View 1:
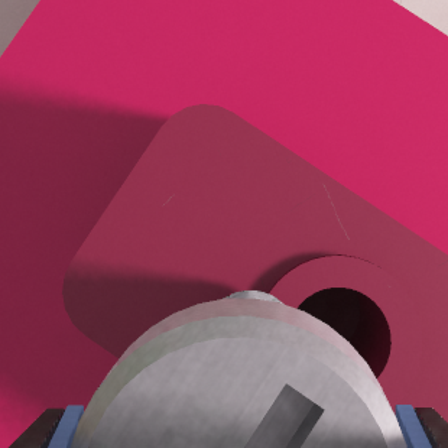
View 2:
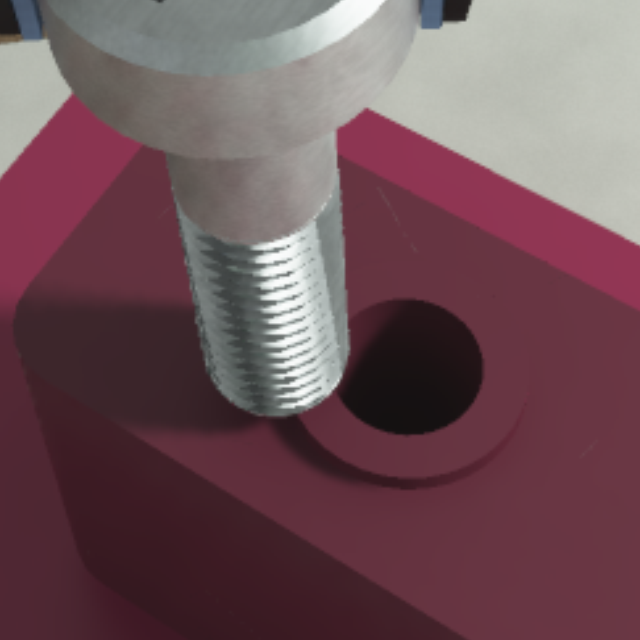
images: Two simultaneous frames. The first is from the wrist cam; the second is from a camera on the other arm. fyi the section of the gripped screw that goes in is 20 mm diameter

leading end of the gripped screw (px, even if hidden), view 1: x=250, y=339
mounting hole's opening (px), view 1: x=338, y=340
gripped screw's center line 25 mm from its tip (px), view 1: x=248, y=364
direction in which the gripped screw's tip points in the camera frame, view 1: [0.02, 0.10, 0.99]
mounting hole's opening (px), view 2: x=406, y=365
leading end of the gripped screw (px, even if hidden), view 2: x=277, y=354
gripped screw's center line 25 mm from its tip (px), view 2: x=266, y=268
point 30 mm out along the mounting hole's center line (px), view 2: x=411, y=253
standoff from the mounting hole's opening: 2.7 mm
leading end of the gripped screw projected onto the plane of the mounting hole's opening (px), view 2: x=277, y=363
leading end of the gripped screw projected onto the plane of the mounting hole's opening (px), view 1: x=250, y=337
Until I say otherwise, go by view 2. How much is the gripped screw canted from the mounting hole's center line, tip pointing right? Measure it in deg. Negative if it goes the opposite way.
1
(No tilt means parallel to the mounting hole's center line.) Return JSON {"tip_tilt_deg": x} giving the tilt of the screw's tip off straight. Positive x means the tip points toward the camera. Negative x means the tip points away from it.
{"tip_tilt_deg": -2}
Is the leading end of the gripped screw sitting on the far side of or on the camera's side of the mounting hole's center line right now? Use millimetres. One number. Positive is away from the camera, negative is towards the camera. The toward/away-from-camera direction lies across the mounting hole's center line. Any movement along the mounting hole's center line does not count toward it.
0.4
